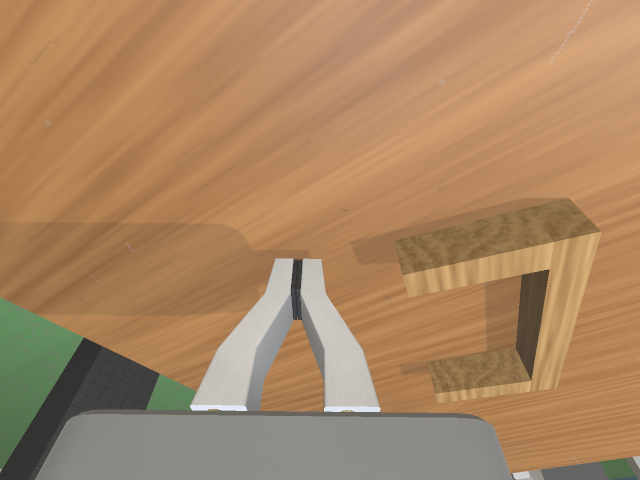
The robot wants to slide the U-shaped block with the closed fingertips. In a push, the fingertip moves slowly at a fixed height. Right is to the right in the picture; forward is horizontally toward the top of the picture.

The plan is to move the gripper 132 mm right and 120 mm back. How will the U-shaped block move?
It slides, and turns counterclockwise by about 30° (seen from above).
